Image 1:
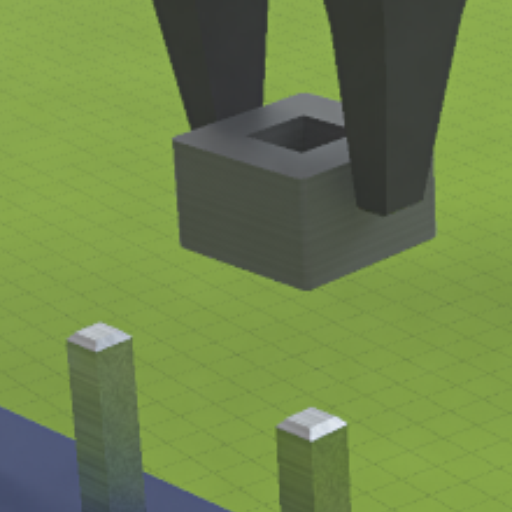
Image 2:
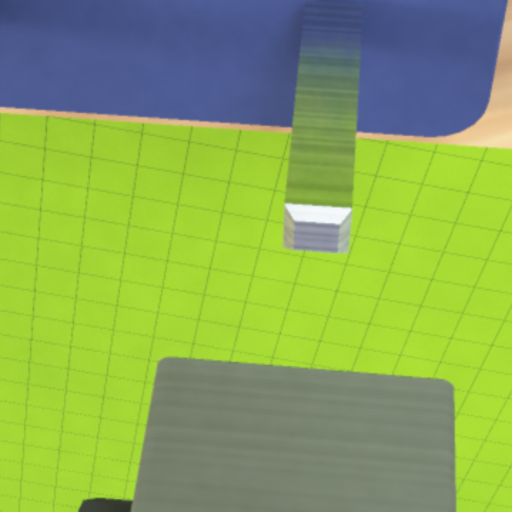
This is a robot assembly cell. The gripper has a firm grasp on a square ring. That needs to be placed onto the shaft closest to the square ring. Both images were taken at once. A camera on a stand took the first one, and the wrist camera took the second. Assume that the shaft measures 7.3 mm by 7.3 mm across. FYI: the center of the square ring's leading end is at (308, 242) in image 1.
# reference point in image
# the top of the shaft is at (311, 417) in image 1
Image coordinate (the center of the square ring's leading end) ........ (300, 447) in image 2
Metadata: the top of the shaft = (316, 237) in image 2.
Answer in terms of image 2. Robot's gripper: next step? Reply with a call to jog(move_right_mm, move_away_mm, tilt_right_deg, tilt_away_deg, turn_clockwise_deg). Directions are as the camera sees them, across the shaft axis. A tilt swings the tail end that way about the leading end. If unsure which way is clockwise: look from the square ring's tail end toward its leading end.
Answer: jog(-0.1, 1.0, 0, 0, 0)
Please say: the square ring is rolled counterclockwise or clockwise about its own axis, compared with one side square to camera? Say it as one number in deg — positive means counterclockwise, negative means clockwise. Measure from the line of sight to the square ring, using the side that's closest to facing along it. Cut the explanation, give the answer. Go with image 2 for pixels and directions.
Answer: 0.7
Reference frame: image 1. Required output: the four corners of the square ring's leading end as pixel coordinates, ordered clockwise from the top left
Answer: (176, 247), (309, 195), (440, 237), (306, 293)
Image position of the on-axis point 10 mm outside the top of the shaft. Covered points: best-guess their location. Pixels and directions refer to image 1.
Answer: (308, 353)
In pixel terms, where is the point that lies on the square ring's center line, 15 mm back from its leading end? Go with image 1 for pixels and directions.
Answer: (303, 139)
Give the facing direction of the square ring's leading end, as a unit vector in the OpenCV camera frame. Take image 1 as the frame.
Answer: [0.03, 0.91, 0.40]
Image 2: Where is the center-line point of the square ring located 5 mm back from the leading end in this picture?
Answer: (296, 495)
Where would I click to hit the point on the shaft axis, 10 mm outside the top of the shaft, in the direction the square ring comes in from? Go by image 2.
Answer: (310, 311)
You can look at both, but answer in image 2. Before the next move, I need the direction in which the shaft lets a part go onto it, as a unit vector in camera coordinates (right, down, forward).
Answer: [0.09, -0.70, 0.71]
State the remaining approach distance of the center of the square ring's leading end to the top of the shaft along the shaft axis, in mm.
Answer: 26.6 mm
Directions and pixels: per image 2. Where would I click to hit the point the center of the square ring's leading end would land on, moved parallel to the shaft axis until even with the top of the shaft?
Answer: (317, 230)
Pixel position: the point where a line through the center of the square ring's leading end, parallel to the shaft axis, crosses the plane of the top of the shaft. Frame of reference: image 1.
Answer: (316, 415)
